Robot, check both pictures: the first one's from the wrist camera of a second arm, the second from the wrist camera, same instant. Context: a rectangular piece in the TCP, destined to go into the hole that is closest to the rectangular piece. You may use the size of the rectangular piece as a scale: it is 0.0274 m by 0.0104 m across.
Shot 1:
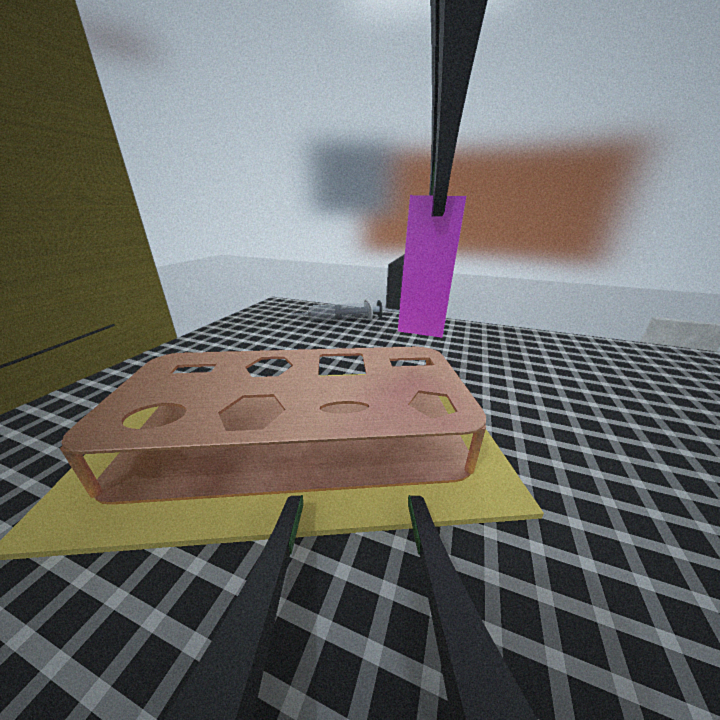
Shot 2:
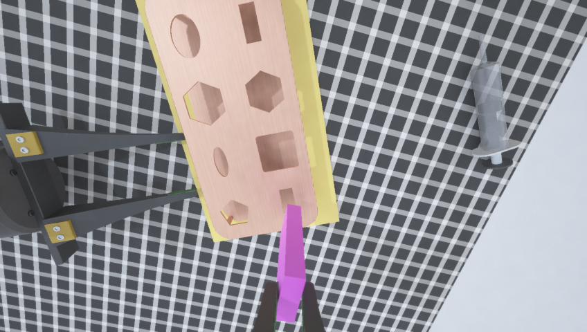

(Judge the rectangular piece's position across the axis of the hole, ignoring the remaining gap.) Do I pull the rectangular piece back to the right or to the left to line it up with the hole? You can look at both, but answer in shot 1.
left
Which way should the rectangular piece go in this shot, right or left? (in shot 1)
It should go left.
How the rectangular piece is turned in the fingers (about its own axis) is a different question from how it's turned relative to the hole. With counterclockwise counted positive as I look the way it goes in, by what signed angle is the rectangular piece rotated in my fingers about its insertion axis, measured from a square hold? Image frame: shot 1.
-12°
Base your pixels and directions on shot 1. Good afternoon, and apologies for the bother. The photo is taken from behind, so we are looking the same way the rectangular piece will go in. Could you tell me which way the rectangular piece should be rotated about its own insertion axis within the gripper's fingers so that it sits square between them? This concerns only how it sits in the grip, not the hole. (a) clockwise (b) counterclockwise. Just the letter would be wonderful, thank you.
b
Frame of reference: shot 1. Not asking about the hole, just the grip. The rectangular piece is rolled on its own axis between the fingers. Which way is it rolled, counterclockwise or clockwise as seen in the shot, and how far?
Clockwise, 12°
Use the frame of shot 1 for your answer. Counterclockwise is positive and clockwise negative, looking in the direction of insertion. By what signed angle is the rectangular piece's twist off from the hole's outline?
-23°
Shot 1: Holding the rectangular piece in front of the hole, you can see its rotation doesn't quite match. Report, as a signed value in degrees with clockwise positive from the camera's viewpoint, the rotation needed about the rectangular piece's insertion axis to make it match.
-23 degrees
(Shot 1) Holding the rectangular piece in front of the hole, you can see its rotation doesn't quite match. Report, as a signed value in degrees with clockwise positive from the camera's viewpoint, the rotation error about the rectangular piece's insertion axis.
+23 degrees
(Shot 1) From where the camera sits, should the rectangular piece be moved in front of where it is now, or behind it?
in front
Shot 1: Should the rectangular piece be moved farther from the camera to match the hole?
No
